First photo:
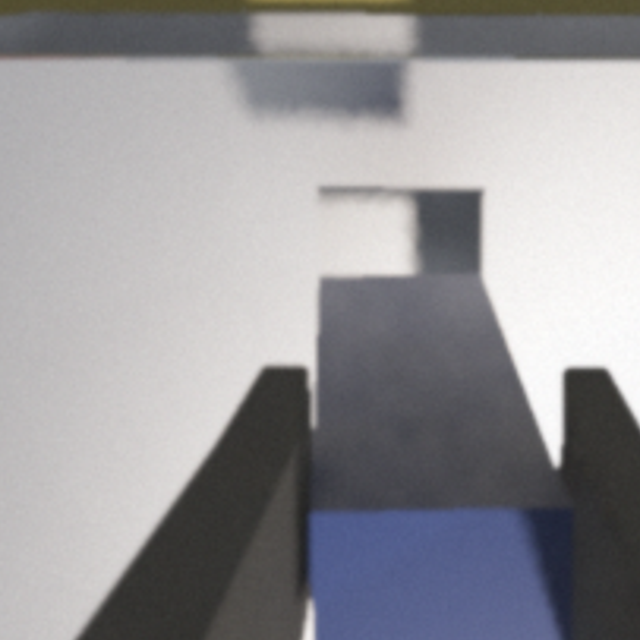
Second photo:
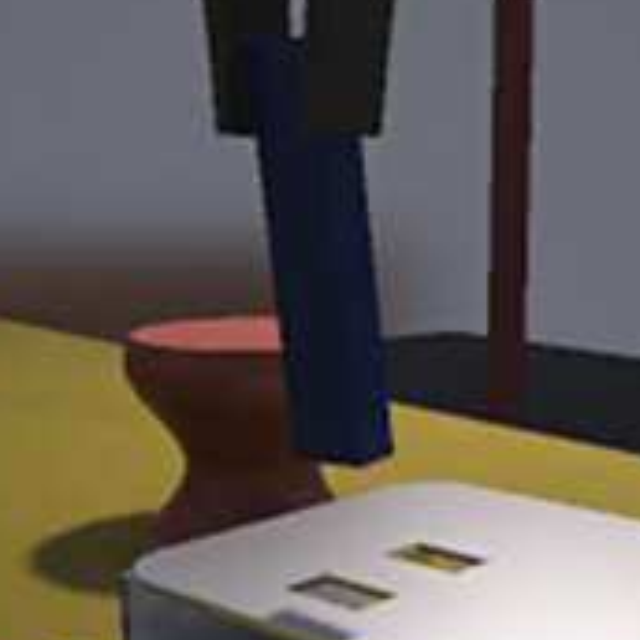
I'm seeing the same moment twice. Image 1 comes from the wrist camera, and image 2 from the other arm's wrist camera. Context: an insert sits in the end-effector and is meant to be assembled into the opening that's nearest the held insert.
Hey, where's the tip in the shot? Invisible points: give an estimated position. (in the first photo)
(400, 320)
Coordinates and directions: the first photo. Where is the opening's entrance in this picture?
(401, 237)
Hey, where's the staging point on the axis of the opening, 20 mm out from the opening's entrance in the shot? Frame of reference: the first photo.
(397, 281)
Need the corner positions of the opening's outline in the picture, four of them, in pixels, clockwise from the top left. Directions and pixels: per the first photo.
(317, 186), (484, 187), (483, 287), (318, 287)
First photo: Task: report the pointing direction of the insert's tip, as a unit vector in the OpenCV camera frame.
[-0.06, -0.20, 0.98]
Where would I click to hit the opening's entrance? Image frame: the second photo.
(340, 591)
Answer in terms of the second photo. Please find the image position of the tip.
(344, 457)
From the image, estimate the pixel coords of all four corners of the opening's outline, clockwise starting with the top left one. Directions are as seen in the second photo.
(282, 588), (325, 573), (399, 595), (356, 611)
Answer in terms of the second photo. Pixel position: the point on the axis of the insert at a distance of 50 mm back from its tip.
(317, 225)
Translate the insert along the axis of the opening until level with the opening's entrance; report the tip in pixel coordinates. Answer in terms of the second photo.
(343, 589)
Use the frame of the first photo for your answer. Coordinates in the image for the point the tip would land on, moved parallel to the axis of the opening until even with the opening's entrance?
(406, 250)
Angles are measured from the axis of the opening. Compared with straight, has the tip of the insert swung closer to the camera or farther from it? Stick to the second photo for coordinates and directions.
farther
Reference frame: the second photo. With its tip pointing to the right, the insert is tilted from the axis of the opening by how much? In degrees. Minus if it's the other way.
6
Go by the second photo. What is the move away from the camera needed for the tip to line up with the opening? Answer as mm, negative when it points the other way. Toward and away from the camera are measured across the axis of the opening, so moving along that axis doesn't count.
-1.8
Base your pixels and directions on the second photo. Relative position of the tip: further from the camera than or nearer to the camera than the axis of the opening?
further
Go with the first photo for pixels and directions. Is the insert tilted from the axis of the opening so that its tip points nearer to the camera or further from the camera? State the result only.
further
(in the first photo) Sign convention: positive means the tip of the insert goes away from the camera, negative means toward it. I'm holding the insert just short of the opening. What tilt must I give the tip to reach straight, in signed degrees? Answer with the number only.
-6
